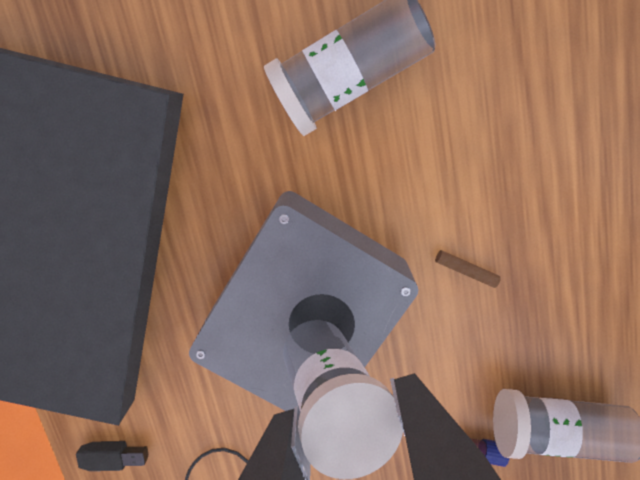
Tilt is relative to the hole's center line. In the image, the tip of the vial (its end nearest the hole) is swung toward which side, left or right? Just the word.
left

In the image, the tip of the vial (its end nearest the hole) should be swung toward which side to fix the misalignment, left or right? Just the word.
right

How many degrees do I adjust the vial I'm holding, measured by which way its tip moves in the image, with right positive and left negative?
12°

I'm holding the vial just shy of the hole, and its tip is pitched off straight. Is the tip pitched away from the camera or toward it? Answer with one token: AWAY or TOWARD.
AWAY

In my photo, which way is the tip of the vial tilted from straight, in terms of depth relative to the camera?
Away from the camera

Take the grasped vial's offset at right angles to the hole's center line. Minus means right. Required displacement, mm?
-2.7 mm

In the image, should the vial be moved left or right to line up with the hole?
Right

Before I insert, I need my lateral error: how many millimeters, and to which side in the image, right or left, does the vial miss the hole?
2.7 mm, left

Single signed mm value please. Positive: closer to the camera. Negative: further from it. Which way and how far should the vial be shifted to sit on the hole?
6.5
